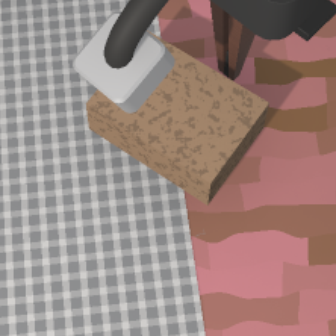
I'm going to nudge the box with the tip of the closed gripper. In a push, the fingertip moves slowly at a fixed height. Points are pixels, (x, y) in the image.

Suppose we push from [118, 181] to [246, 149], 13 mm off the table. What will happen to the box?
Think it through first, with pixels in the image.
In the image, it goes mostly right.
The center of mass is at [176, 116].
The push's line passes below the center of mass.
Pushing right, below the center of mass, turns it counterclockwise.
Answer: It slides, and turns counterclockwise by about 35° (seen from above).
